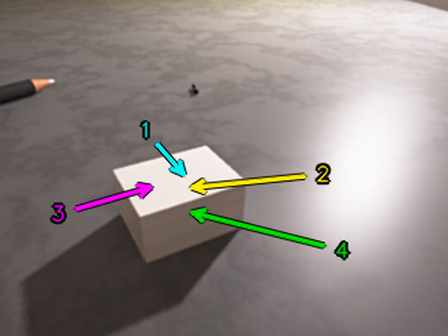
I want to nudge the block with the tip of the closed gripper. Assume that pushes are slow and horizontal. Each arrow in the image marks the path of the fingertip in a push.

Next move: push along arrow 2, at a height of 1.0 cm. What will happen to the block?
It slides, and turns counterclockwise by about 20° (seen from above).

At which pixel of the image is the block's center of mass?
(179, 199)

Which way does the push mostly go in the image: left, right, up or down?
left

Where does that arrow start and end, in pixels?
From (303, 176) to (192, 187)
